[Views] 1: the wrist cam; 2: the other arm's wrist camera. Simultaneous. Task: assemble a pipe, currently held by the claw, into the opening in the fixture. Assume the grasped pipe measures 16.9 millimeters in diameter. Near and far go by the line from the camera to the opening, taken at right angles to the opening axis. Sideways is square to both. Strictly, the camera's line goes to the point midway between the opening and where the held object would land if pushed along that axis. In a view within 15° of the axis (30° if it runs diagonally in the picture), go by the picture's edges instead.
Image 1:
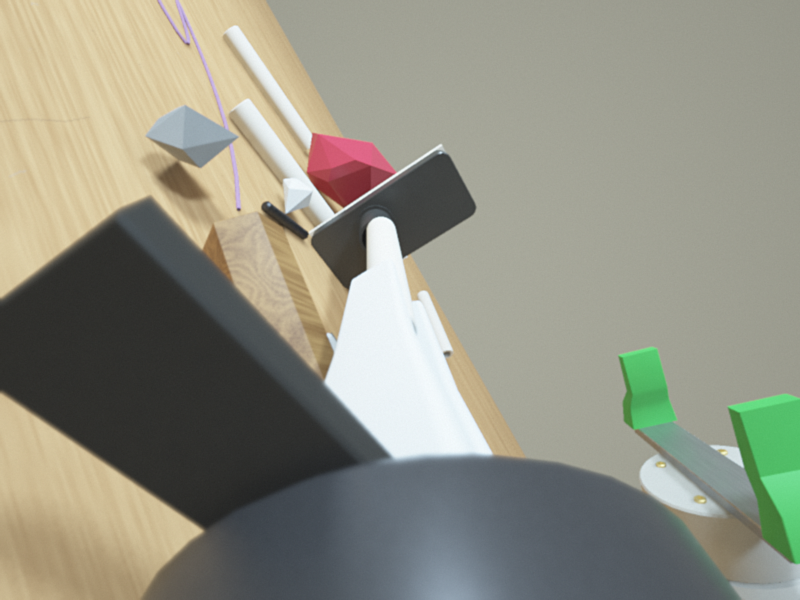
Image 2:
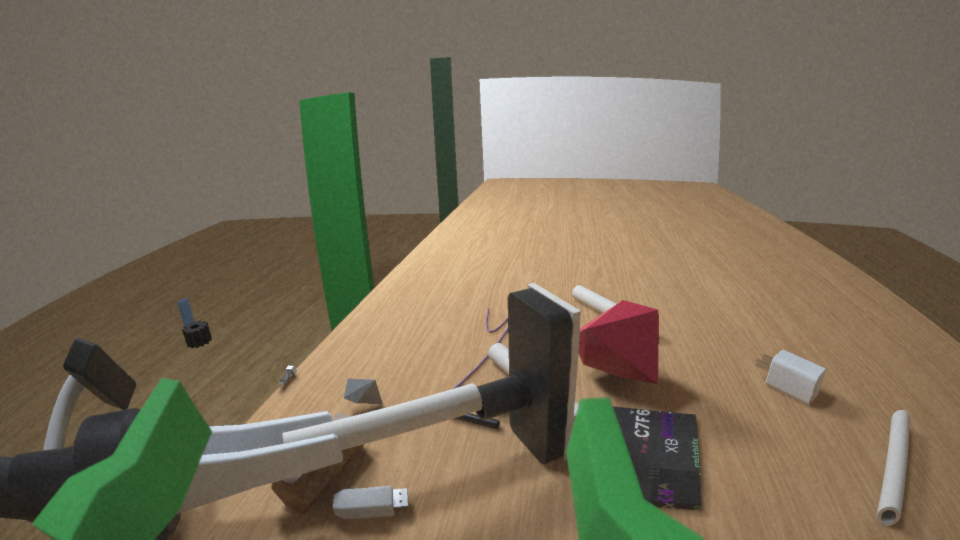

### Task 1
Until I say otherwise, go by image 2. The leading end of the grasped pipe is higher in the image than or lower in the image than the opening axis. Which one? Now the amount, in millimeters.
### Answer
4.8 mm higher
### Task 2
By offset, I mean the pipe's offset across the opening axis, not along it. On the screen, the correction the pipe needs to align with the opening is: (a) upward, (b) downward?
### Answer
(b) downward
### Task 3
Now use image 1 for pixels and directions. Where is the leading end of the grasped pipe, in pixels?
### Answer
[381, 231]
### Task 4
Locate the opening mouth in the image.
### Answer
[376, 238]
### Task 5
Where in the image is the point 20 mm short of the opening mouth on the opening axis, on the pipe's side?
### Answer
[377, 249]
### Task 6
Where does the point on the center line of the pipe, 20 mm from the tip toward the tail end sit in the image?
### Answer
[382, 242]
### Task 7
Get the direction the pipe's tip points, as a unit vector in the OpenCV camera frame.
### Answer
[-0.07, -0.45, 0.89]
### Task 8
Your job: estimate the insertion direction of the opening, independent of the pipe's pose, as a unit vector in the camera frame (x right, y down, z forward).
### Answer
[-0.07, -0.45, 0.89]
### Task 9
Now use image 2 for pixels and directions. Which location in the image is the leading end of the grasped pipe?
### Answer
[476, 396]
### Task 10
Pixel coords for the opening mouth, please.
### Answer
[478, 404]
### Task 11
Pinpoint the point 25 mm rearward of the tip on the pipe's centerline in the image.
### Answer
[437, 408]
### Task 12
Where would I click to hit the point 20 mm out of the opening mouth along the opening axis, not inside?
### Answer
[447, 413]
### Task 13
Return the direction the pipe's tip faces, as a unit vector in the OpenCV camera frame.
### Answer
[0.90, -0.19, 0.39]
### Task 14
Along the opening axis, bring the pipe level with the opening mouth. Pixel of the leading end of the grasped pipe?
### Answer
[476, 396]
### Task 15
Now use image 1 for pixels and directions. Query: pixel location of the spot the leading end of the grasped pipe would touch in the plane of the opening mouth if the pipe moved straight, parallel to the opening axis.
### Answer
[381, 231]
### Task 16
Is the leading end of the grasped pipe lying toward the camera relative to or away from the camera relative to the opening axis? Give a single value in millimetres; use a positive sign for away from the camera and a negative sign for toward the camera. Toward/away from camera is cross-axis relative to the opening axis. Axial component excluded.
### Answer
-4.0
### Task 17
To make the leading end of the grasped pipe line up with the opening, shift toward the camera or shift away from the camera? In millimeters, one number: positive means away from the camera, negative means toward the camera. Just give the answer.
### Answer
4.0
